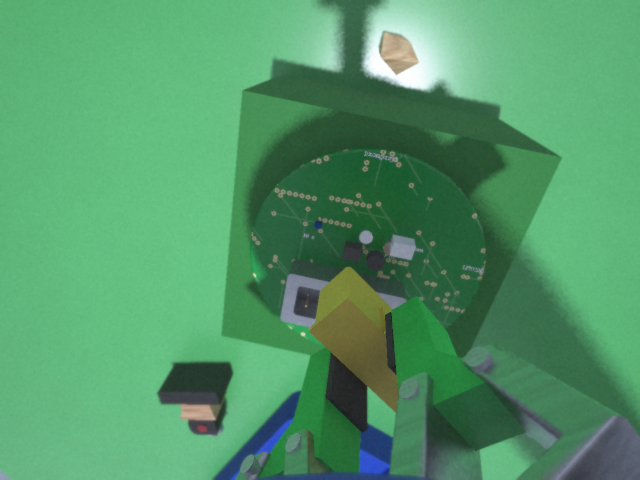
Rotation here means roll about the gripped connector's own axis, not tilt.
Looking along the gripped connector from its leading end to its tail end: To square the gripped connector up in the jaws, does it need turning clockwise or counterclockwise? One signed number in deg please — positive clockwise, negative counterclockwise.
-6
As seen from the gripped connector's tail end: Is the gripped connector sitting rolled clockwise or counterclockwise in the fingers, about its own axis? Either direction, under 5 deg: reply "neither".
Counterclockwise
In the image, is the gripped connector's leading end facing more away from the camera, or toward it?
Away
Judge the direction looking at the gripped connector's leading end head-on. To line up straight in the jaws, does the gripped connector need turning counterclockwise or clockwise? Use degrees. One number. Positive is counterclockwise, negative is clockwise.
+6
